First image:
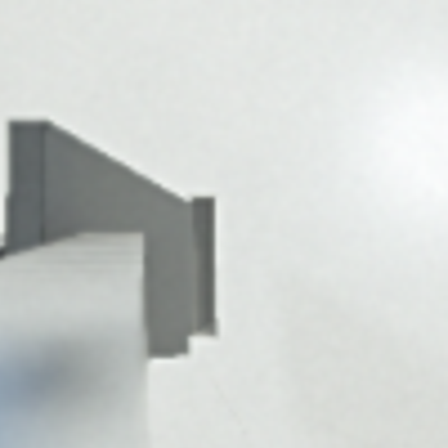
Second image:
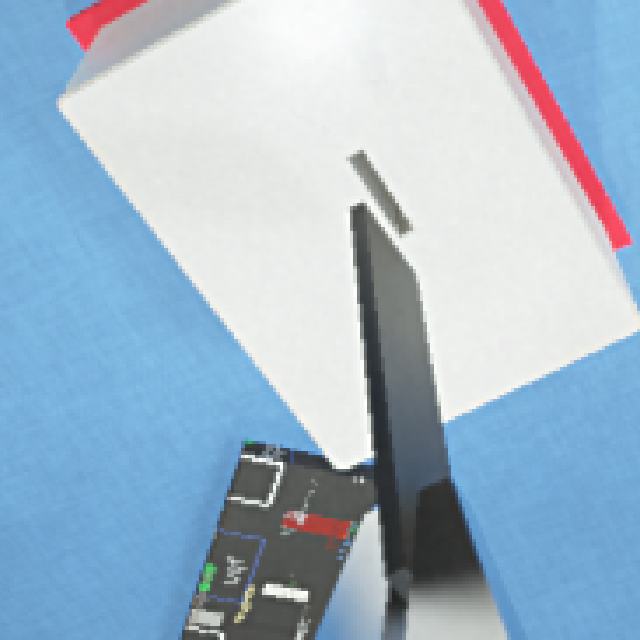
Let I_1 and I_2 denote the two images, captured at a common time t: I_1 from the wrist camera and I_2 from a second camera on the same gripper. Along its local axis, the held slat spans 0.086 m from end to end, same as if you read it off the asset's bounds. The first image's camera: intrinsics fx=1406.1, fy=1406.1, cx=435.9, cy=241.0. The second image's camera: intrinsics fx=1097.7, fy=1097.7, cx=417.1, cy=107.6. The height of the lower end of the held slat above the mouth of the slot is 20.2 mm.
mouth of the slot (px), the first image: (202, 267)
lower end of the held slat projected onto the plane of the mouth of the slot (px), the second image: (381, 195)
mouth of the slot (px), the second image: (381, 195)
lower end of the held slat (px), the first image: (180, 279)
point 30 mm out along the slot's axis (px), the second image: (385, 267)
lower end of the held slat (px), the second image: (383, 241)
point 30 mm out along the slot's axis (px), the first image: (168, 285)
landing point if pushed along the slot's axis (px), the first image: (202, 268)
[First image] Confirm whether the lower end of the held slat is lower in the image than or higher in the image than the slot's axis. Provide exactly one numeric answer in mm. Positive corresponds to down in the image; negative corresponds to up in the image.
0.0
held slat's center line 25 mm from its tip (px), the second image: (394, 323)
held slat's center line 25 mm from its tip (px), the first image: (149, 272)
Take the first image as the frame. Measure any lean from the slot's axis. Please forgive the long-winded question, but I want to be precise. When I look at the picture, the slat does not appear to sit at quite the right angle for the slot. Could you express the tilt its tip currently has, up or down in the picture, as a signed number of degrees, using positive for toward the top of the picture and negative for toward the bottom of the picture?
-8°
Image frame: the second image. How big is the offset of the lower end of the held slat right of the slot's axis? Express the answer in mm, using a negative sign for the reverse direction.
0.0
